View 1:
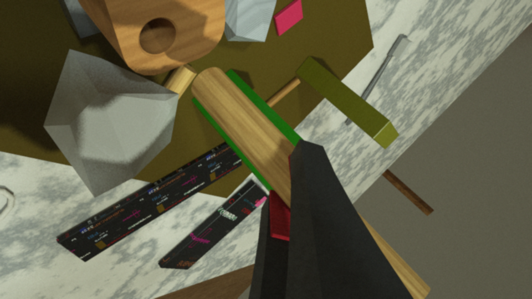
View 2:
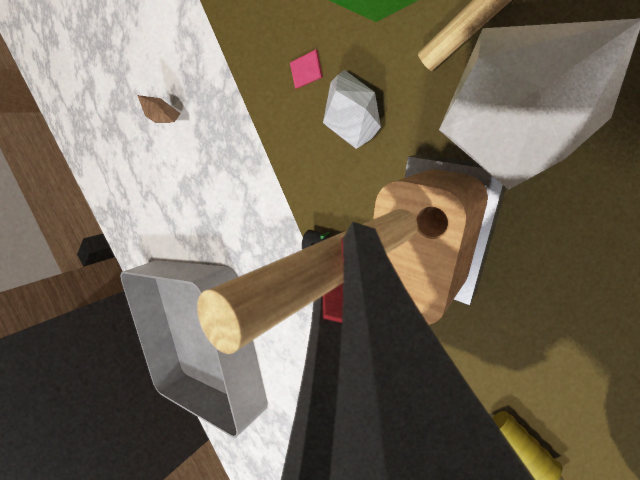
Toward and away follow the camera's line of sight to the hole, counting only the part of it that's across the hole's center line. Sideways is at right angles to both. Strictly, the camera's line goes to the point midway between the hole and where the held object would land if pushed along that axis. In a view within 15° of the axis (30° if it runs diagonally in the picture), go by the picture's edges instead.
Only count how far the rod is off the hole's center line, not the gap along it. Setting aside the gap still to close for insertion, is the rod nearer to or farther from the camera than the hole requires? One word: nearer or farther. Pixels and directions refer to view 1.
farther
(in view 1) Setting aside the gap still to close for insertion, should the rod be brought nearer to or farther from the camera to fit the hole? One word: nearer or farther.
nearer
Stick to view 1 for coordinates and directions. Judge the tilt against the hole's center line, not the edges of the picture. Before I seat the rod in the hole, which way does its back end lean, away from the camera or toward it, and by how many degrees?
Away from the camera, by 2 degrees.
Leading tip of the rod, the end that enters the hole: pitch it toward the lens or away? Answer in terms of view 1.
Away
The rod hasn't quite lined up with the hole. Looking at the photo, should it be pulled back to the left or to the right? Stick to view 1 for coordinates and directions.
It should be pulled back to the left.
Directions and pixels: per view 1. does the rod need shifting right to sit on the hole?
no
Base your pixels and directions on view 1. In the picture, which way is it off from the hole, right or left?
right
